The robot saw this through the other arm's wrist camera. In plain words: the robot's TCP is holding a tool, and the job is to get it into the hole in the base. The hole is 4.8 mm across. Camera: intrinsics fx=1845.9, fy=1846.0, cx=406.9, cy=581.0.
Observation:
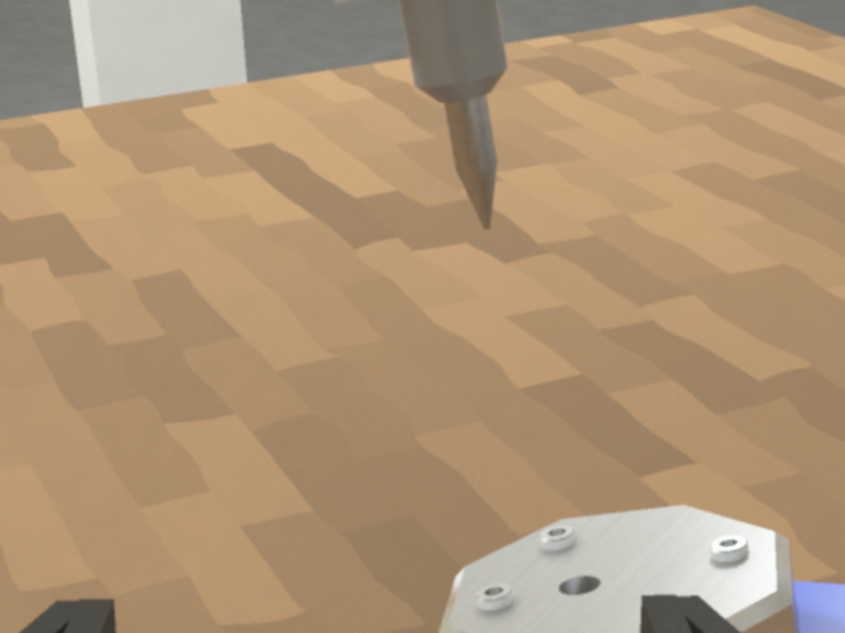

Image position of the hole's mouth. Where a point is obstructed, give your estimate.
(579, 585)

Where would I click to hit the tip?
(487, 228)

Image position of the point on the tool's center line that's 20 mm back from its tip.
(453, 29)

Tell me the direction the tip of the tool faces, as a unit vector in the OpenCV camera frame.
[0.18, 0.91, 0.37]

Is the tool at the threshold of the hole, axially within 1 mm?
No

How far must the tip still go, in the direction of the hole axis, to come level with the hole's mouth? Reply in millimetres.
42.0 mm

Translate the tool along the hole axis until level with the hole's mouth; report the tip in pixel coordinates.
(554, 593)

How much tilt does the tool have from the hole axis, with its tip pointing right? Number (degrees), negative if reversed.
-1

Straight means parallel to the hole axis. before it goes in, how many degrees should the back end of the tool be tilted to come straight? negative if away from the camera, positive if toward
+2°

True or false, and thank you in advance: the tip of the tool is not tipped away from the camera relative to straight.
True

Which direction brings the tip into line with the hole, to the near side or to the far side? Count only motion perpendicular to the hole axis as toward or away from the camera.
Far side

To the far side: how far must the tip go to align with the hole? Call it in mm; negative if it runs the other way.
1.0
